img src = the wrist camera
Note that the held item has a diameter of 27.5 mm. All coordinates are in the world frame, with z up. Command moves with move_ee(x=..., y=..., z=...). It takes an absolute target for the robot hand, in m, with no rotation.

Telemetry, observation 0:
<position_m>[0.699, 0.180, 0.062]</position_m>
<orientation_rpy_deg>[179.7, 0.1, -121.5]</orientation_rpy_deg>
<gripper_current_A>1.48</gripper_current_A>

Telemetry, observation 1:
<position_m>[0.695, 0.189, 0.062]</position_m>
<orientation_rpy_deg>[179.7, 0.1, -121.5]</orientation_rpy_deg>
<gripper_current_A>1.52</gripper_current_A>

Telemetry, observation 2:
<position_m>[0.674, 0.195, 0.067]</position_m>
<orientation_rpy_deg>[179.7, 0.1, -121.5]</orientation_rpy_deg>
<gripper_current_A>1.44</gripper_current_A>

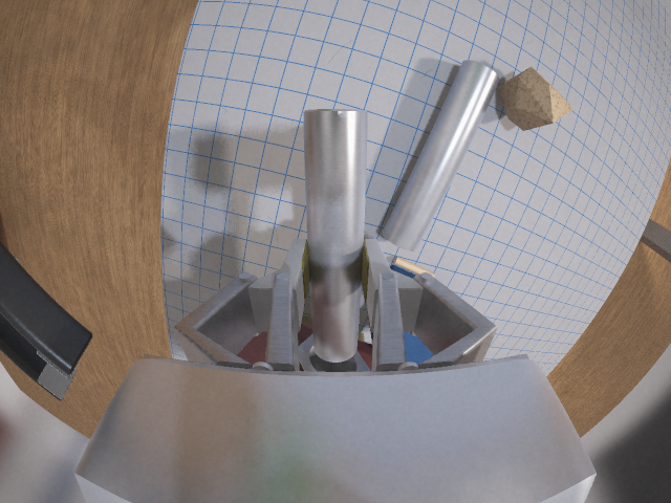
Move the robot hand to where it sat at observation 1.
move_ee(x=0.695, y=0.189, z=0.062)
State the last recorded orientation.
[179.7, 0.1, -121.5]
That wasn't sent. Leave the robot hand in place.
move_ee(x=0.674, y=0.195, z=0.067)
